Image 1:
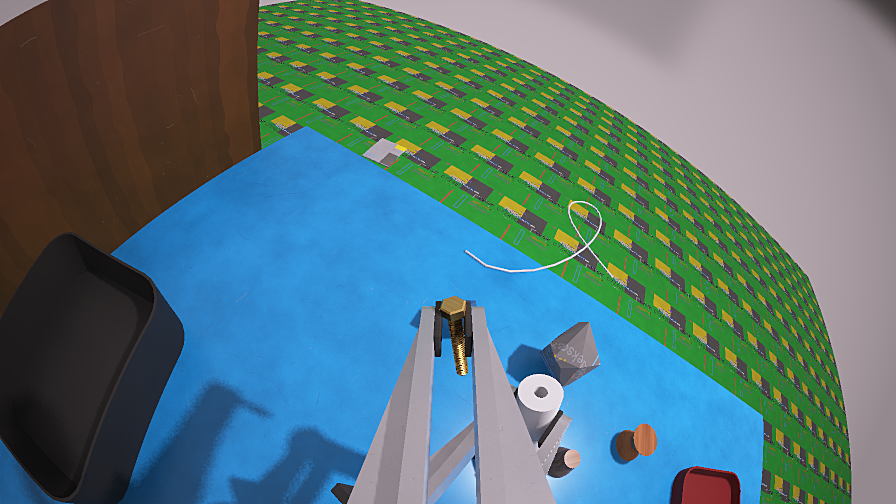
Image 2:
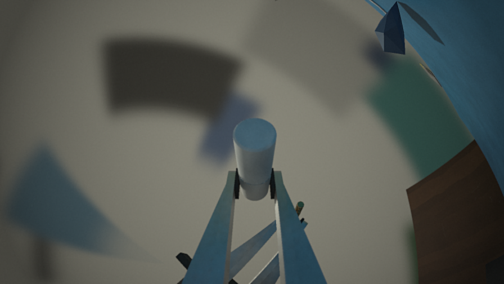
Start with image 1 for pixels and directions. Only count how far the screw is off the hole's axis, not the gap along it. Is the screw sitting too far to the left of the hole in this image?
Yes
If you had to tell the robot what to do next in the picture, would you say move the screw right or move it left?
I'd say move it right.
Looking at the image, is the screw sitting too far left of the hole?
Yes
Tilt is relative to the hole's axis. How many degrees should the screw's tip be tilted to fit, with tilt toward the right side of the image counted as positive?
-4°
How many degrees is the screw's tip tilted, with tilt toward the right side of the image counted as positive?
4°
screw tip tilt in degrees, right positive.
4
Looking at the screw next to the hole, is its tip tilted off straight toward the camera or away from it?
Its tip is tilted off away from the camera.
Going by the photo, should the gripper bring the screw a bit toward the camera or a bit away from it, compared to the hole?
A bit toward the camera, 4 mm.
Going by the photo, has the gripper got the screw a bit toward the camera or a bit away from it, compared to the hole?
A bit away from the camera, 4 mm.
